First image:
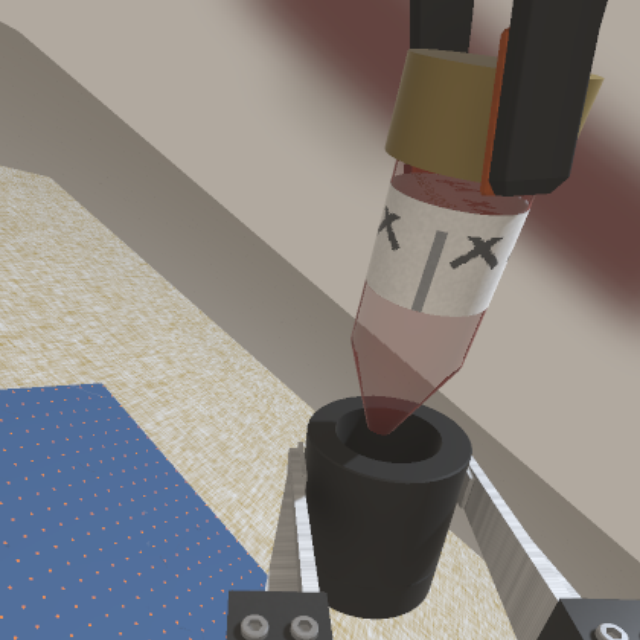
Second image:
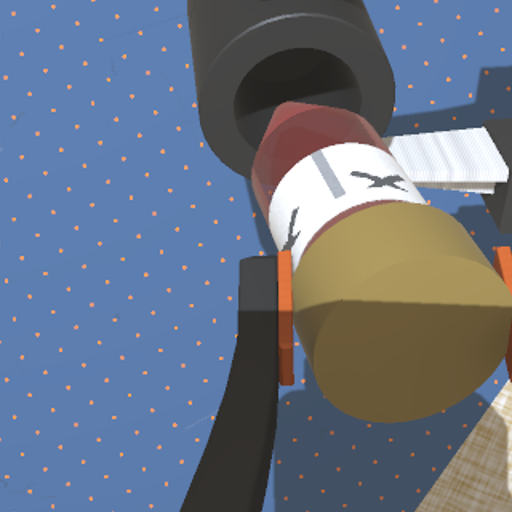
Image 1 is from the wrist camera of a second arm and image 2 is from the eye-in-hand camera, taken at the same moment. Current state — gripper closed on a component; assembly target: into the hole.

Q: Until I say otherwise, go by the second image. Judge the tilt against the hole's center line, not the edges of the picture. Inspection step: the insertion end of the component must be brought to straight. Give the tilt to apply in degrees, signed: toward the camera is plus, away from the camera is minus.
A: 3°

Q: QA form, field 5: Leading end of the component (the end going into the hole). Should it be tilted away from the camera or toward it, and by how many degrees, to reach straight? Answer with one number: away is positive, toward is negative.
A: -3°

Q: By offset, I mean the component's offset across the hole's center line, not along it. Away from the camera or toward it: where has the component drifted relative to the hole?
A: Away from it

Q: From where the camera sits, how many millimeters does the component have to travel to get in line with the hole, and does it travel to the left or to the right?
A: 2.3 mm, to the right

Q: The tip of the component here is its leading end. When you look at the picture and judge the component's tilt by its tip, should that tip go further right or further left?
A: The tip should go further right.

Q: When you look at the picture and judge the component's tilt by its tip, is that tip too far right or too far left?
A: The tip is too far left.
